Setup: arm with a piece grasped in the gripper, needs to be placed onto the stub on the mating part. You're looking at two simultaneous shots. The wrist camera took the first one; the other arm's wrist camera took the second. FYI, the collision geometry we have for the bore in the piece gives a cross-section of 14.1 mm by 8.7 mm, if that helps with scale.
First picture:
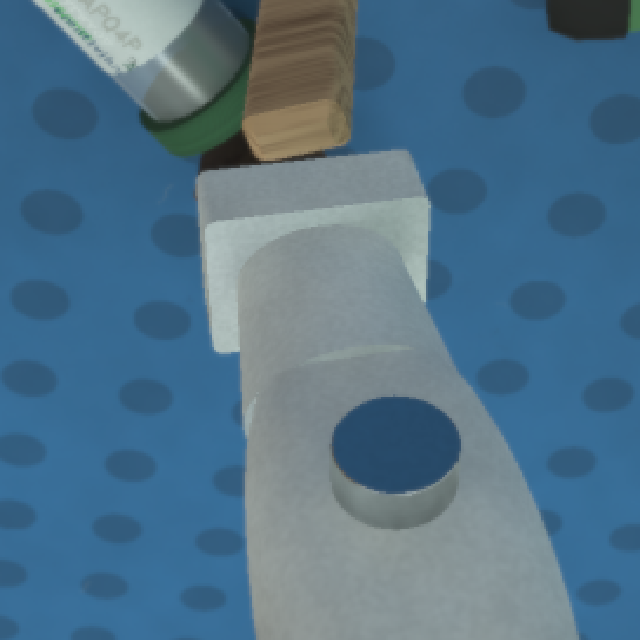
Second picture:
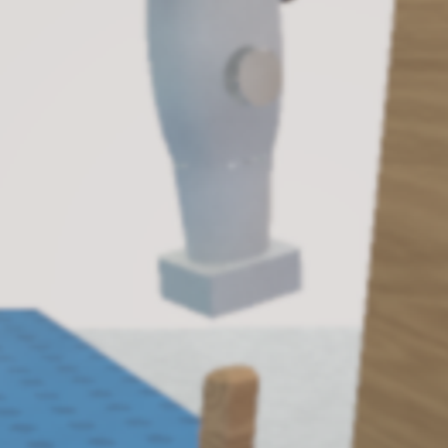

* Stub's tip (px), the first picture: (295, 140)
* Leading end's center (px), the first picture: (306, 224)
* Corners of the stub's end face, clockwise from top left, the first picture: (255, 136), (326, 121), (335, 144), (266, 159)
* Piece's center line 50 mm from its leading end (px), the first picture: (400, 576)
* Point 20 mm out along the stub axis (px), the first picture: (284, 250)
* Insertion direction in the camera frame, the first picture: [-0.05, -0.63, 0.77]
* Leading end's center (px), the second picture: (231, 294)
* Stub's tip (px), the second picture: (232, 367)
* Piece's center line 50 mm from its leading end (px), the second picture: (216, 54)
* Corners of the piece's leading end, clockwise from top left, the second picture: (157, 298), (249, 270), (305, 290), (211, 320)
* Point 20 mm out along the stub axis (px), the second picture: (240, 275)
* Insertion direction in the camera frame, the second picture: [-0.08, 0.98, 0.16]
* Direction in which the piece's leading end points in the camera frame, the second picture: [0.05, 0.94, 0.34]
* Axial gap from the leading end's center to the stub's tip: 0.016 m
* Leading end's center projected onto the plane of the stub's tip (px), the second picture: (225, 369)
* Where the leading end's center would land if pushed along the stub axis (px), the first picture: (313, 138)
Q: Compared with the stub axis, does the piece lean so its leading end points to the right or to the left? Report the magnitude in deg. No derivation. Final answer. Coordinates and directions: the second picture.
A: Right, 7.7°
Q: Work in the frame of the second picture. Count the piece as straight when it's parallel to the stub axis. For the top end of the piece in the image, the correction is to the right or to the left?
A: right
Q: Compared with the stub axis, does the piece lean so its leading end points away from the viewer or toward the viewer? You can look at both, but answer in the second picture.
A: Away
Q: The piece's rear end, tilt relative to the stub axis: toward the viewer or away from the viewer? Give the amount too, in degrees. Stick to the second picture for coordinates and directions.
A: Toward, 10.6°
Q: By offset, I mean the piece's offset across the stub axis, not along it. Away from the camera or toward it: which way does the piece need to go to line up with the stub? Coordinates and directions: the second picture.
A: away
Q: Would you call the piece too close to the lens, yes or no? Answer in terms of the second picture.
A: Yes
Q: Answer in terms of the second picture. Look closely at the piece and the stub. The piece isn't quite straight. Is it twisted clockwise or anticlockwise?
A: clockwise
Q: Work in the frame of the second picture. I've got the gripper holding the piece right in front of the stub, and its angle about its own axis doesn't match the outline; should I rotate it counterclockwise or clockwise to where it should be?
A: Rotate it 17.5° counterclockwise.
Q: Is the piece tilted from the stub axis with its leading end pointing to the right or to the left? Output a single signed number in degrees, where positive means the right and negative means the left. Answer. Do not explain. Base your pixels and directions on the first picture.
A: -12.3
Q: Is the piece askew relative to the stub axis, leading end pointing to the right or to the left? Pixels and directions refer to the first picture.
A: Left
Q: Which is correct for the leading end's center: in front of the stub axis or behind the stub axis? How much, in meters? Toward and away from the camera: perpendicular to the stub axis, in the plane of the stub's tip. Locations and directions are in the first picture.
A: In front, 0.001 m
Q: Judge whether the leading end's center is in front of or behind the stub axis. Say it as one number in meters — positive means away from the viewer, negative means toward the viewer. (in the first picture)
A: -0.001
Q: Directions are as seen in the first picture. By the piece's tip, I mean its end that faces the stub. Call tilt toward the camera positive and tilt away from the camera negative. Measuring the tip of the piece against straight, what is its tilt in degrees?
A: -4.6°
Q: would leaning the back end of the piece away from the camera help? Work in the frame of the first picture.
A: yes
